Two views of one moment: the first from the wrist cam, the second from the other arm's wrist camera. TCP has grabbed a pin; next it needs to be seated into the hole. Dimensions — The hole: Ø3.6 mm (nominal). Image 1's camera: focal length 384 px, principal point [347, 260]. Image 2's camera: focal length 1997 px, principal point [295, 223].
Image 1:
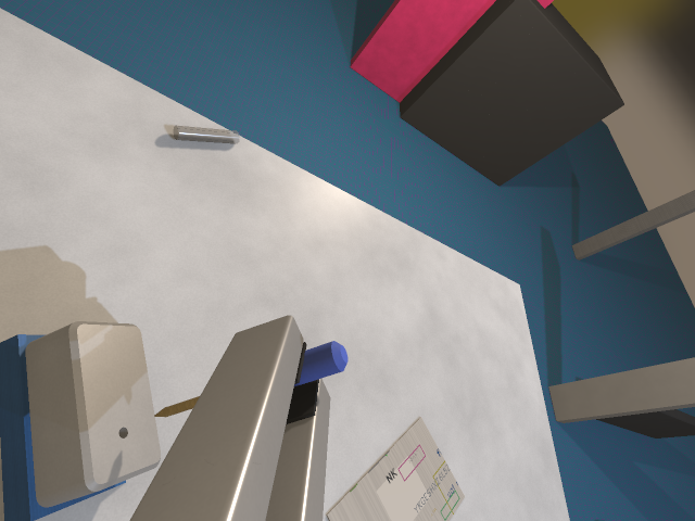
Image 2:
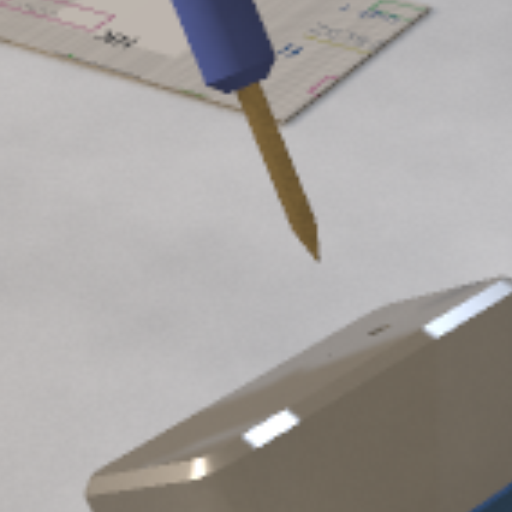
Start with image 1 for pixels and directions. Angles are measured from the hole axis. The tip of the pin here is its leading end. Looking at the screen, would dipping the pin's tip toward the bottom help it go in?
Yes
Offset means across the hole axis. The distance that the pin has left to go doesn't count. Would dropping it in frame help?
Yes
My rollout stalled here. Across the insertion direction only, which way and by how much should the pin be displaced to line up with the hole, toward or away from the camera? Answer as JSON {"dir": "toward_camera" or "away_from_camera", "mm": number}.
{"dir": "toward_camera", "mm": 3.1}
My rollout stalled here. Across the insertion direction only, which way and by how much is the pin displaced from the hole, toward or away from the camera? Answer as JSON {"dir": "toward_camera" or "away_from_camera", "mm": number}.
{"dir": "away_from_camera", "mm": 3.1}
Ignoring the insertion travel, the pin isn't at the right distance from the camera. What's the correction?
Bring it closer to the camera.
